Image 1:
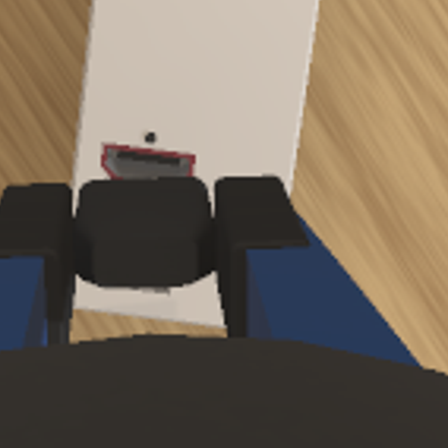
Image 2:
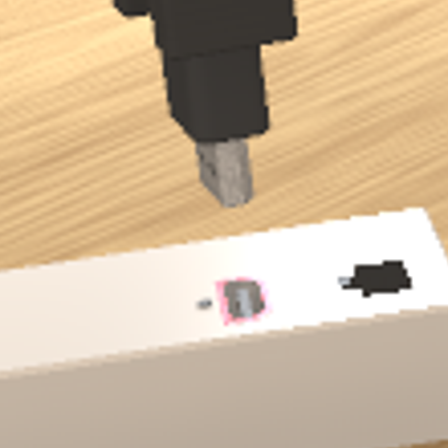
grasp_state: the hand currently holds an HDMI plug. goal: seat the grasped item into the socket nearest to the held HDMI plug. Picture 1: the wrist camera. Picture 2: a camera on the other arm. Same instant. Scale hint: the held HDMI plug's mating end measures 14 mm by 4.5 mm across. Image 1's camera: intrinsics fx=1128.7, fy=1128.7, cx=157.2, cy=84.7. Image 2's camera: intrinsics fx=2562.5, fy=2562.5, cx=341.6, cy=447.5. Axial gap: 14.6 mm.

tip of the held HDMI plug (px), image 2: (229, 193)
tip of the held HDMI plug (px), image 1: (143, 190)

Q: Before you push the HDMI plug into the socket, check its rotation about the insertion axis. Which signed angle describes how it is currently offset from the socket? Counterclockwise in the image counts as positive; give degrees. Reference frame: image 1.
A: +9°

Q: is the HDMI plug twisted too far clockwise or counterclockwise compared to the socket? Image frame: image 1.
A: counterclockwise

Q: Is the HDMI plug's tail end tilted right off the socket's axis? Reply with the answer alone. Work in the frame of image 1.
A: yes

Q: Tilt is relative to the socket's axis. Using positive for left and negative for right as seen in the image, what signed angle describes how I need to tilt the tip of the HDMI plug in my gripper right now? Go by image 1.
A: -4°
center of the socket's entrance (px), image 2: (244, 299)
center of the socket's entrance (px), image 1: (147, 167)
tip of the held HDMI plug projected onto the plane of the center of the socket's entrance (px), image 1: (147, 166)
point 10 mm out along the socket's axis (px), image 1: (144, 183)
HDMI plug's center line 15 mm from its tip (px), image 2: (213, 78)
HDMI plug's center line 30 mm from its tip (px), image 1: (145, 256)
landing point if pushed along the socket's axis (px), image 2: (244, 299)

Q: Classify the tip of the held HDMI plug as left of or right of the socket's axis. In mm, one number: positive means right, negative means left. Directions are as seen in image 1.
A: 0.0
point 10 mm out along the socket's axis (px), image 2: (234, 227)
